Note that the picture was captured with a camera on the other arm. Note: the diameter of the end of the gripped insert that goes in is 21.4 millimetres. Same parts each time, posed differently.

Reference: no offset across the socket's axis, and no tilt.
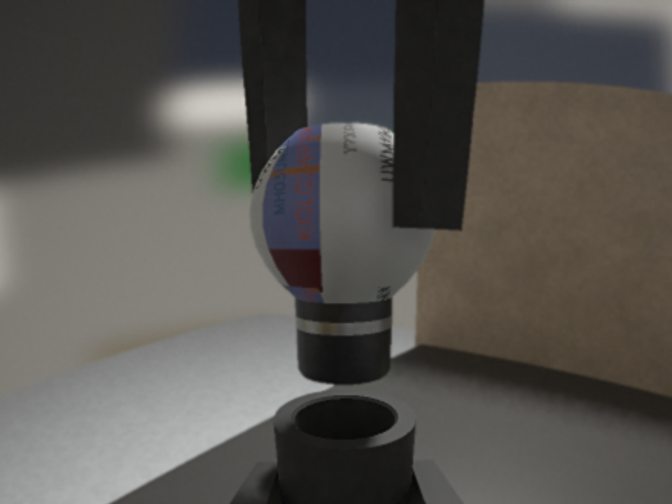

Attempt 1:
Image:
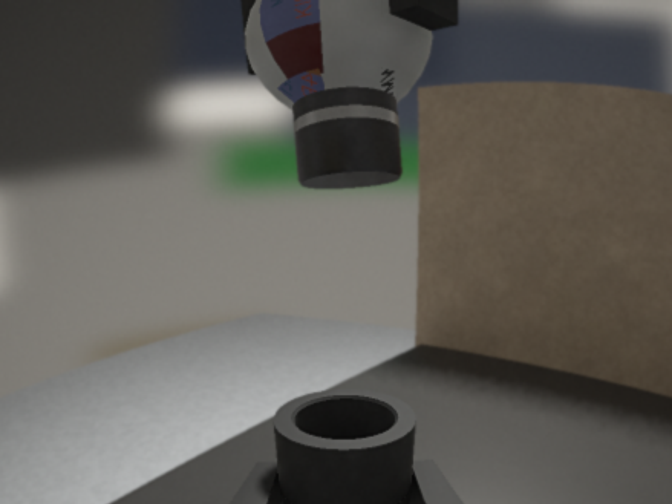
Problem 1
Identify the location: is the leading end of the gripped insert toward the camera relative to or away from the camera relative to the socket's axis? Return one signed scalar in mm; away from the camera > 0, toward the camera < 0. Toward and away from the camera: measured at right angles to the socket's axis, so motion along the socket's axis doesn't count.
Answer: -1.8
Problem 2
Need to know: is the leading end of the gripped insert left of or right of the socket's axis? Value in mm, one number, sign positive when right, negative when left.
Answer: 1.5

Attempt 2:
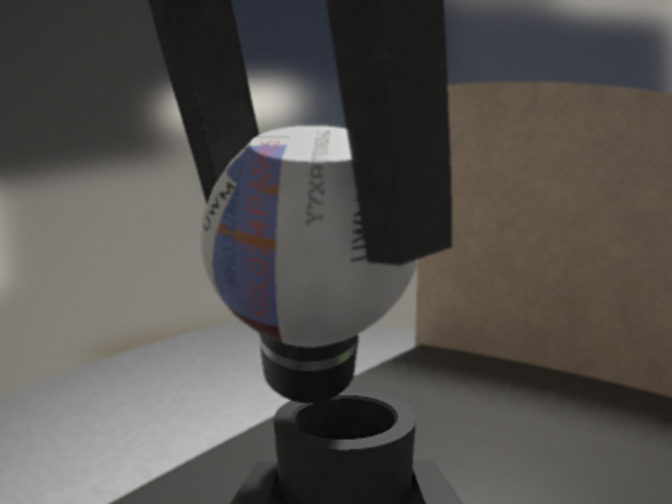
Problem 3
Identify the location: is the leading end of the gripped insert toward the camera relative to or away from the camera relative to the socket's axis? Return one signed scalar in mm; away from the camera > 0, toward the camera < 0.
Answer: 1.1
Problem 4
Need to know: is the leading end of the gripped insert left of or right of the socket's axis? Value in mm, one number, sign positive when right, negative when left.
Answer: -8.2

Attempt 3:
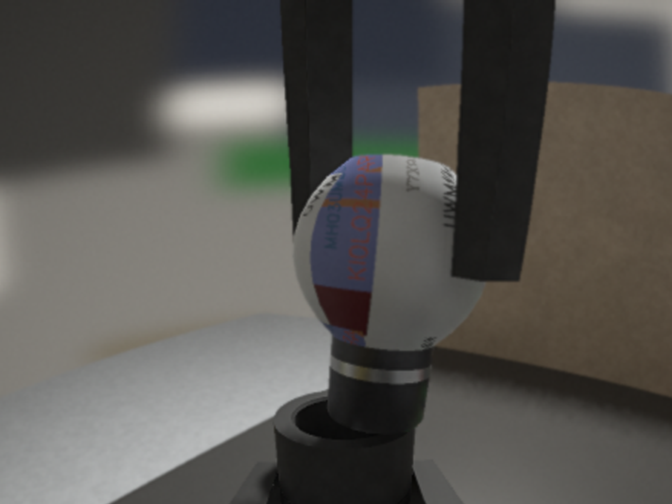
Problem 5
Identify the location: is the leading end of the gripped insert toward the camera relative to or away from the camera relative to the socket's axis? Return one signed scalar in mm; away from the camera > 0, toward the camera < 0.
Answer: -7.9
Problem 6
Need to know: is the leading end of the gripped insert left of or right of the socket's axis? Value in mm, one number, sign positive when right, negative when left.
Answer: 7.0

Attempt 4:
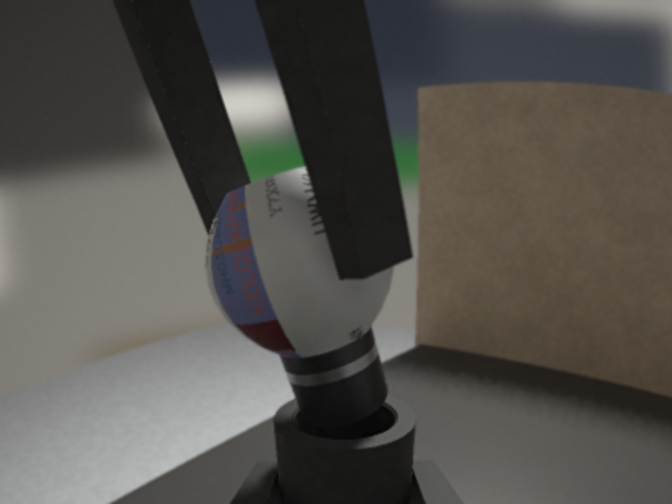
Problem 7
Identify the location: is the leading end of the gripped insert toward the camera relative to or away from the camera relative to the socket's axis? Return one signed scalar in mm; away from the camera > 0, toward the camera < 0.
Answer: -0.4
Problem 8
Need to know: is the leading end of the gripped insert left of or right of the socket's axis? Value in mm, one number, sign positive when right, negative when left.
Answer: 0.1

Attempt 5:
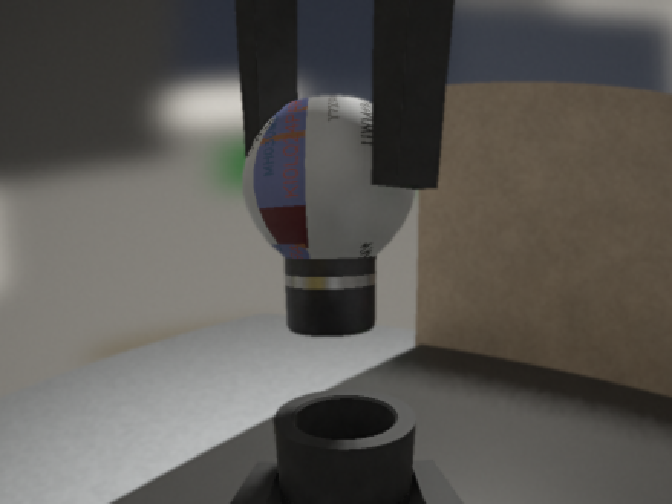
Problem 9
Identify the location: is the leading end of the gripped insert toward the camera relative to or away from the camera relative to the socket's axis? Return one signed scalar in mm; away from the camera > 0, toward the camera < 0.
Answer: 8.3
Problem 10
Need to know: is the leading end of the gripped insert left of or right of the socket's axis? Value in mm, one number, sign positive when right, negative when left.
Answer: -3.0
